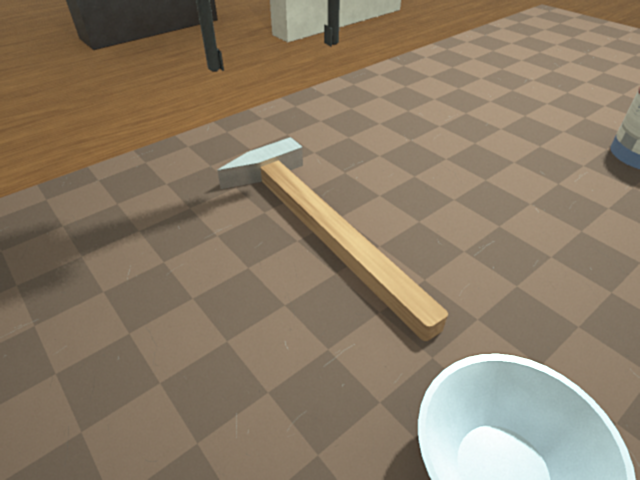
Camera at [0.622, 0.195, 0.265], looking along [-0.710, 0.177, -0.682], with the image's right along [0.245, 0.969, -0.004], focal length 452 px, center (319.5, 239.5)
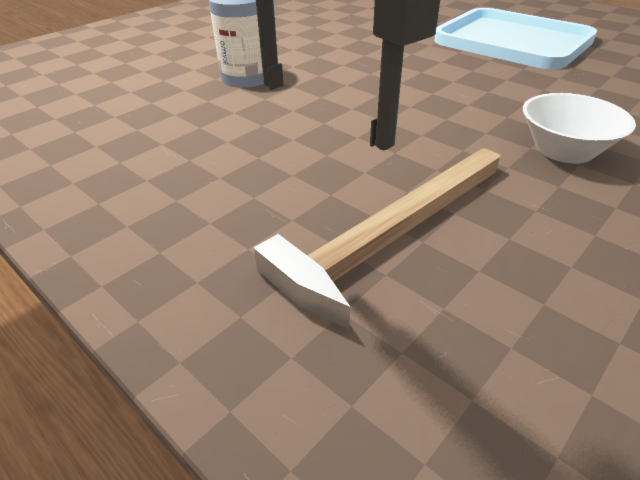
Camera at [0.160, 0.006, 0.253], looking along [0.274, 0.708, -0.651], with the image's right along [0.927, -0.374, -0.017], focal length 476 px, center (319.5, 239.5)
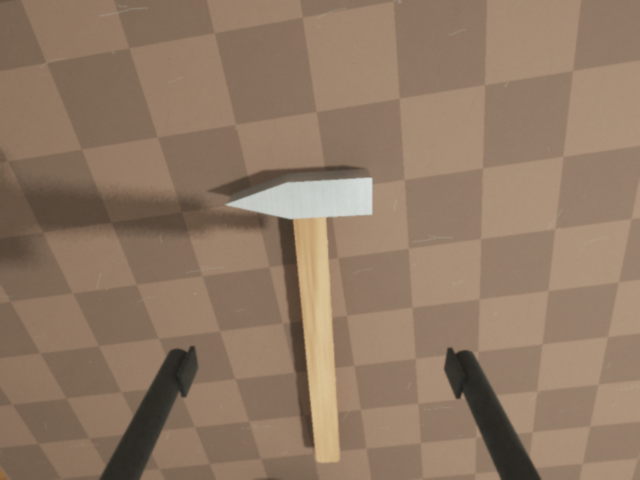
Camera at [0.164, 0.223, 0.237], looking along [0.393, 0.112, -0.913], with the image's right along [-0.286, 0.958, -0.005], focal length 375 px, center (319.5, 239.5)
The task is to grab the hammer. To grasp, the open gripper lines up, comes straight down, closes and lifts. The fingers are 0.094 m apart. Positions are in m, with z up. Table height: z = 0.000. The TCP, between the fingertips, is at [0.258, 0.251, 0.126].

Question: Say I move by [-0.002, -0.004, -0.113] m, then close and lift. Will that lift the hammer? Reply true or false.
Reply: true
